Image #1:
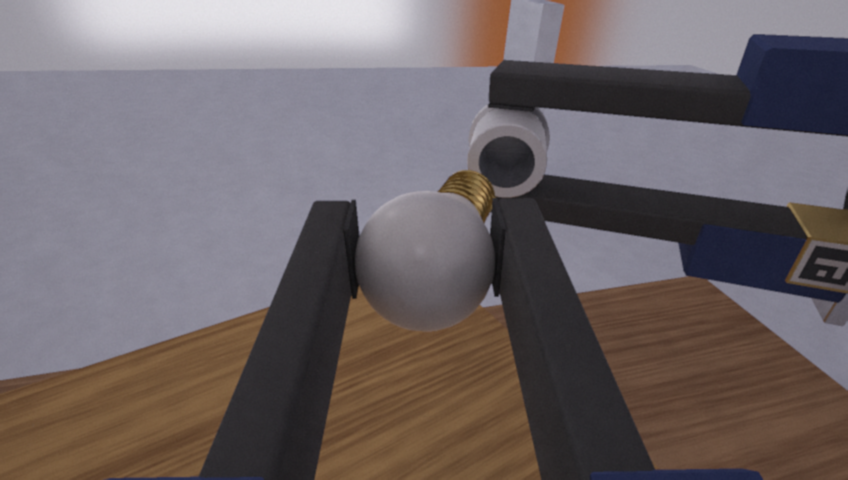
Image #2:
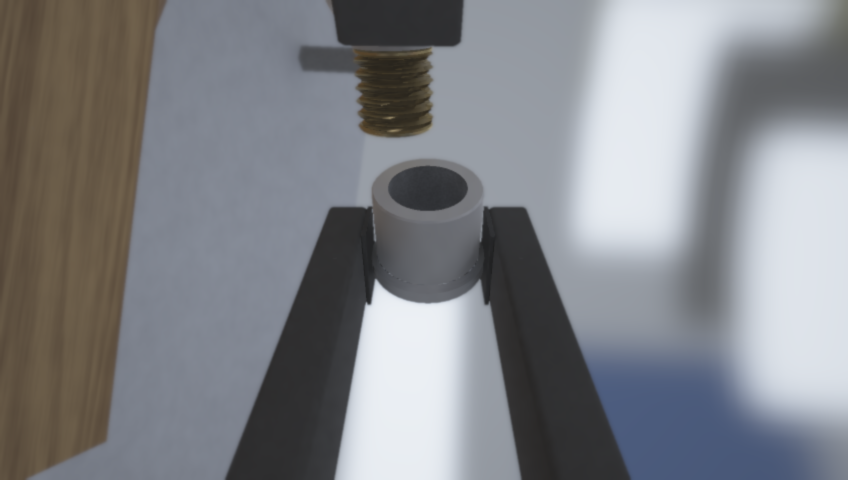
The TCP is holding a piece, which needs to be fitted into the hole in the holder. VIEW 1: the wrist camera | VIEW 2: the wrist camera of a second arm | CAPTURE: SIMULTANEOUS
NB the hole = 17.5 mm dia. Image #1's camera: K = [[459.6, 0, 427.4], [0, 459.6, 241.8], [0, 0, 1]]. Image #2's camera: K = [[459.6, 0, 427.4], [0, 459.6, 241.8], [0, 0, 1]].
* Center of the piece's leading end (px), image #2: (396, 127)
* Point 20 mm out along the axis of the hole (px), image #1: (503, 191)
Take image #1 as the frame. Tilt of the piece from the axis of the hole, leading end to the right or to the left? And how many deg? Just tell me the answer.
Right, 11°
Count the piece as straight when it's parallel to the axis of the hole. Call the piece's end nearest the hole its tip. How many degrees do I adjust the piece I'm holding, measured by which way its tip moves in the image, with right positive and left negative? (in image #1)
-11°
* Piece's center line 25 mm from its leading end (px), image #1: (442, 234)
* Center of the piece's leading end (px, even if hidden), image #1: (469, 193)
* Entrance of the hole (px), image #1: (506, 162)
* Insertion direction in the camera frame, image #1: [0.18, -0.54, 0.82]
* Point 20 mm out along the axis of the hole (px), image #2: (427, 99)
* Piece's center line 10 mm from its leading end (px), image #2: (394, 80)
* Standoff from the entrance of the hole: 9.0 mm
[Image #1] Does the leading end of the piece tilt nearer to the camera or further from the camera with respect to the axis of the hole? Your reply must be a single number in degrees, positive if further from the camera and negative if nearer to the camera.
-1
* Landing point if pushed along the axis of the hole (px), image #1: (472, 181)
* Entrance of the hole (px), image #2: (427, 186)
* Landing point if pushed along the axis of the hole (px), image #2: (397, 162)
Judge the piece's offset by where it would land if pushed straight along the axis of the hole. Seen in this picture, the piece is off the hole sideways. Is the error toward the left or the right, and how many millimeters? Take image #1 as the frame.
Toward the left, 9.6 mm
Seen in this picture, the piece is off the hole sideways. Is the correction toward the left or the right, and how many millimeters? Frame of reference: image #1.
Toward the right, 9.6 mm
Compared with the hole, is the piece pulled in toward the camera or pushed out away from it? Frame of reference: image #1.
Pushed out
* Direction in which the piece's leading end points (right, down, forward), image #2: [0.01, 0.87, 0.50]
